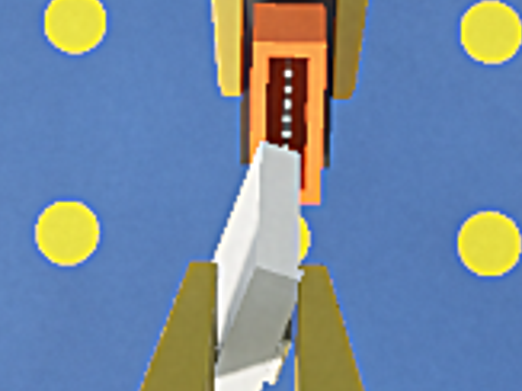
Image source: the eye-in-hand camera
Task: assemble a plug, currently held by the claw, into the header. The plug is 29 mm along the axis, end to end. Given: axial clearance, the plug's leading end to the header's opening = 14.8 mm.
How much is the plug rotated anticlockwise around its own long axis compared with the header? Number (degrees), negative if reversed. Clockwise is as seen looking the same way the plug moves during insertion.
-18

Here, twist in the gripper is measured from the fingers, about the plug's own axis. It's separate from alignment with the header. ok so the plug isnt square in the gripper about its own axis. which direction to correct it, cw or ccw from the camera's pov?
ccw

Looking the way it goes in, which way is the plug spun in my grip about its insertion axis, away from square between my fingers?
Clockwise

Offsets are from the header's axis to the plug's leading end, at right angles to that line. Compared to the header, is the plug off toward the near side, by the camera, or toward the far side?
Toward the far side, 3.9 mm.

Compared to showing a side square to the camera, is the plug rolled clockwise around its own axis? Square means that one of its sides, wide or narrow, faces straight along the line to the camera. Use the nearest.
yes
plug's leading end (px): [254, 209]
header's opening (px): [286, 124]
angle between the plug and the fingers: 0 degrees
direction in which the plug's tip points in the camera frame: [0.02, -0.31, 0.95]
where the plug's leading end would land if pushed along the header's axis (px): [257, 152]
